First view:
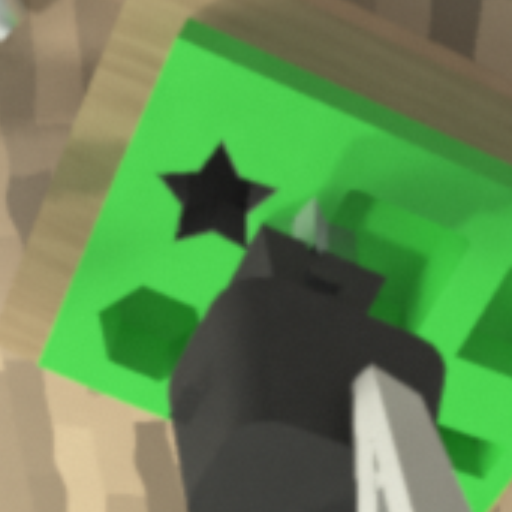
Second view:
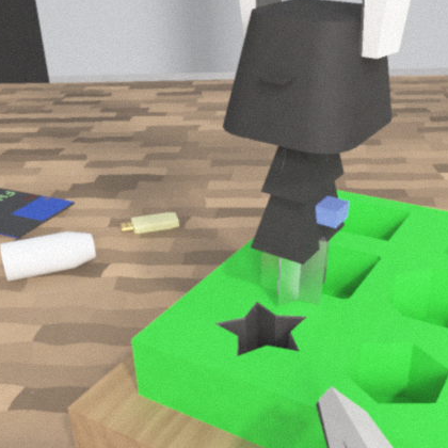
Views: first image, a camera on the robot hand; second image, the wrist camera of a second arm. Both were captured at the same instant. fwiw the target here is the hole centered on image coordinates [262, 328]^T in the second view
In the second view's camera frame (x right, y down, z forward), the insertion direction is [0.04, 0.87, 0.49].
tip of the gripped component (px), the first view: x=307, y=237
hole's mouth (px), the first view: x=215, y=200
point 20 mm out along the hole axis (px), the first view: x=208, y=236
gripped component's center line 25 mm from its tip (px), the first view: x=306, y=292
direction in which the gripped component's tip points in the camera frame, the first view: [0.01, -0.34, 0.94]
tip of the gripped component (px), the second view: x=294, y=290
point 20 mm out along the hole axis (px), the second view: x=262, y=273
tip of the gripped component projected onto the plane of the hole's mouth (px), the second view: x=294, y=292
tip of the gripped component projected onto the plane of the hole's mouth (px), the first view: x=307, y=236

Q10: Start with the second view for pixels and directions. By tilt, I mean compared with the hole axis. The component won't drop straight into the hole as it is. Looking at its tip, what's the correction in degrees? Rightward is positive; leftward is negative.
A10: +3.2°

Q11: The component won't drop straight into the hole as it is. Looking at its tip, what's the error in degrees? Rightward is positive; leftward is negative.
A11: -3.2°

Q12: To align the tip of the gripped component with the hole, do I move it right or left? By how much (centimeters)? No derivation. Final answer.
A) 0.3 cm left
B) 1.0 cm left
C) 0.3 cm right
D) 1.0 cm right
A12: B

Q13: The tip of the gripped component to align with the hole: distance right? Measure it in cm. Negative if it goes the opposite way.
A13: -1.0

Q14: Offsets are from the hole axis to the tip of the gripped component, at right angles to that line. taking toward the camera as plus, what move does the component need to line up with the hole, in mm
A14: +21 mm

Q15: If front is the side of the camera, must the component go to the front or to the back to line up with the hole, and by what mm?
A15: To the front, 21 mm.

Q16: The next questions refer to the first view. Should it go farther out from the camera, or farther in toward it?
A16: Farther in toward the camera, 7 mm.

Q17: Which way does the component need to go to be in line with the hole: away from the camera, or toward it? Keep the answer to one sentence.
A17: It needs to go toward the camera.
